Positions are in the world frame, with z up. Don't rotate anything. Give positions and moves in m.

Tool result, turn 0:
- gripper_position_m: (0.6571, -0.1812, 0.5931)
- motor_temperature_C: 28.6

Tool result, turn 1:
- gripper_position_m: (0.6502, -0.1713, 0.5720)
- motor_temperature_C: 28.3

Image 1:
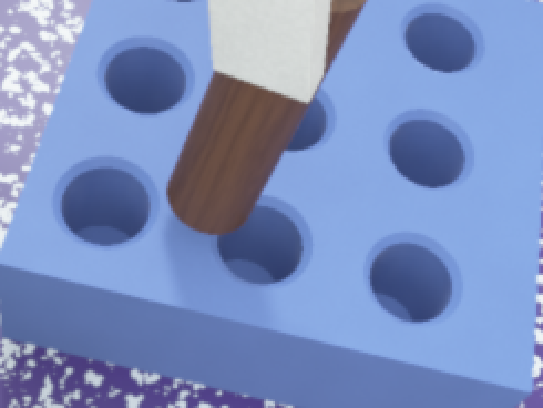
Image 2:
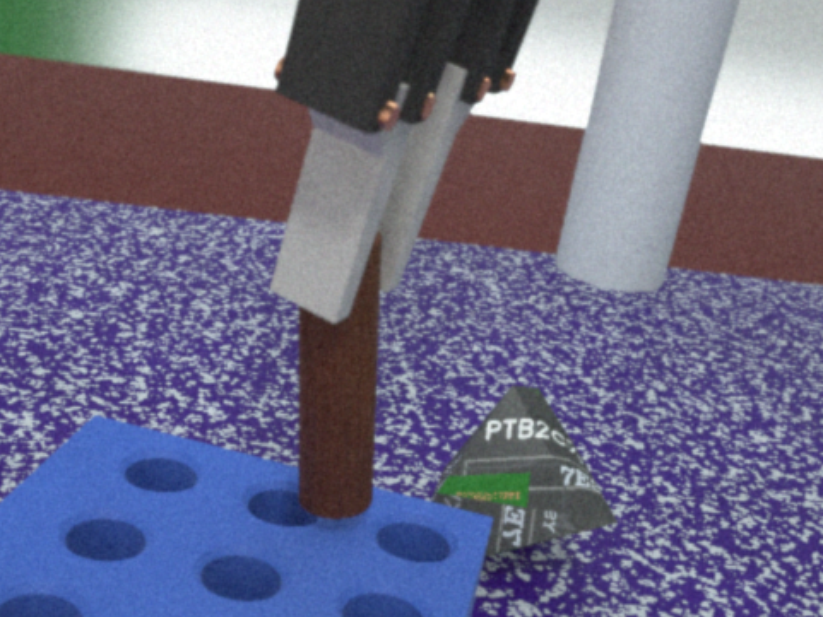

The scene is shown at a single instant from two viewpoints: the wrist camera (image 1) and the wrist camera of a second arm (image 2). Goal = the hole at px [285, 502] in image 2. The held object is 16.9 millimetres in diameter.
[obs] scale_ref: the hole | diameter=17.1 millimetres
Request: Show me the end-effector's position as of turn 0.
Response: (0.6571, -0.1812, 0.5931)
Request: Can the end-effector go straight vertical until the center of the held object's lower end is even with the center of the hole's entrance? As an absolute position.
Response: (0.6502, -0.1713, 0.5654)
